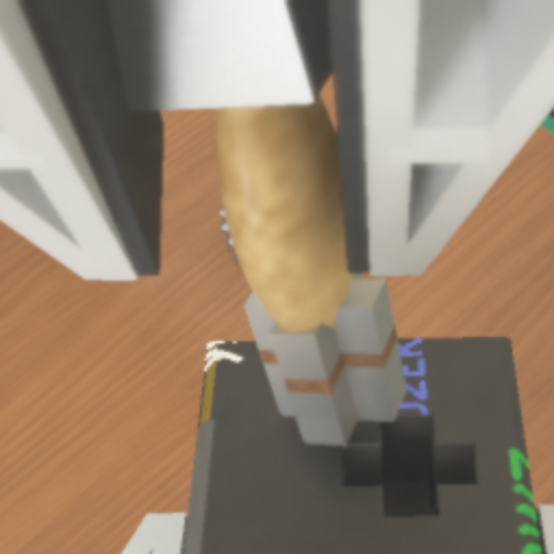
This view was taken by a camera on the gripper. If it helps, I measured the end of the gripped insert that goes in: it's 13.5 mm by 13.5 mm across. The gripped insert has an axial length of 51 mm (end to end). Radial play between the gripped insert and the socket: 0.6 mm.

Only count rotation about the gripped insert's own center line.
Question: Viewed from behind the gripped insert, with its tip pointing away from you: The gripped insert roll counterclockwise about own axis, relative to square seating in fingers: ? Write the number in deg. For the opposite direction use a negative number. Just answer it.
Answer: -17

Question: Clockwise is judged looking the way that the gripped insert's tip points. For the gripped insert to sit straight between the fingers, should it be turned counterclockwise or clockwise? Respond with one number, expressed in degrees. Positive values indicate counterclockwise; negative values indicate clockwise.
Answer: 17
